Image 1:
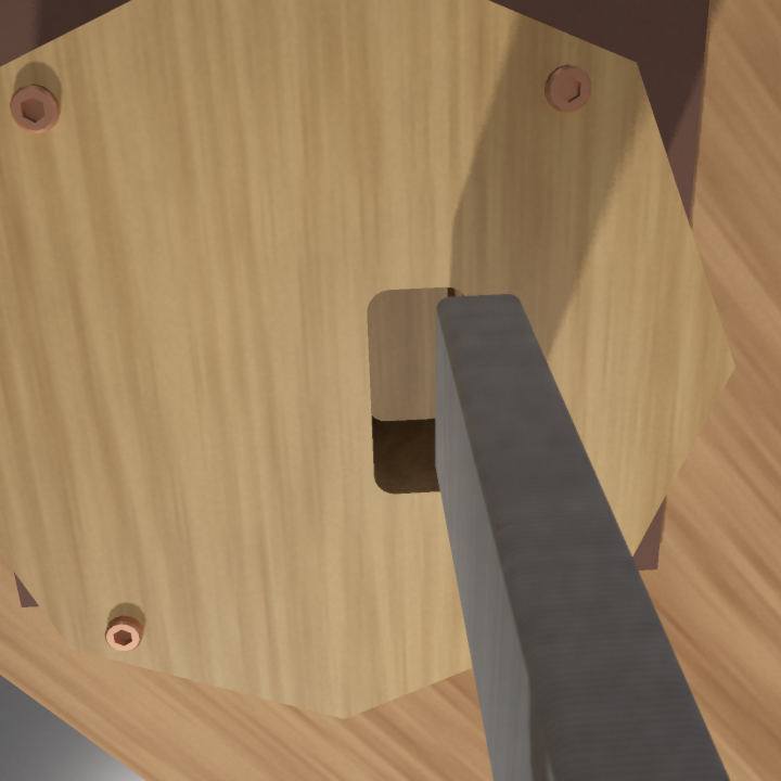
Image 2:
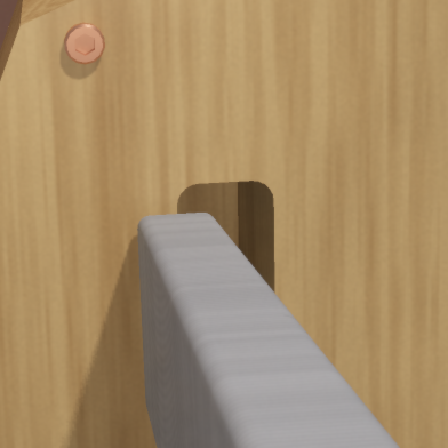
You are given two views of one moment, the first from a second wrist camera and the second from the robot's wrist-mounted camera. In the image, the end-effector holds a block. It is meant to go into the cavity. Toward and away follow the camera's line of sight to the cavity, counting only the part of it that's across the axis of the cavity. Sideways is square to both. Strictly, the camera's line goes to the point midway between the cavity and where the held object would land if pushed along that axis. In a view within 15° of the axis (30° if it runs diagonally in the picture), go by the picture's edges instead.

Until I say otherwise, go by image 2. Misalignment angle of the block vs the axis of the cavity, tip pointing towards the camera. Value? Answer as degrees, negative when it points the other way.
-8
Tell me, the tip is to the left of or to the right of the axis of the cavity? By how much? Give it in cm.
Left, 0.75 cm
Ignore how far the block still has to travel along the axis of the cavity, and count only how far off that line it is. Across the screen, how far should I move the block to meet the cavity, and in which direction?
7.5 mm to the right
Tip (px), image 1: (476, 388)
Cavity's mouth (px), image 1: (420, 395)
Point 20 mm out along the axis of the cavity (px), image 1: (434, 459)
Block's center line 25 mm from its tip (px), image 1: (508, 502)
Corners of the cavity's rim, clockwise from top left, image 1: (366, 290), (469, 286), (469, 490), (374, 495)
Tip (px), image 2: (180, 312)
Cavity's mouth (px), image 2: (227, 285)
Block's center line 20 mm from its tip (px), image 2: (203, 365)
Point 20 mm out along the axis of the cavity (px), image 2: (258, 353)
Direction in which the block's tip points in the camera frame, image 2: [-0.04, -0.03, 1.00]
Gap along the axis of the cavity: 0.36 cm
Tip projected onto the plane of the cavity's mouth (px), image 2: (176, 301)
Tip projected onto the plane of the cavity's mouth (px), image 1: (472, 379)
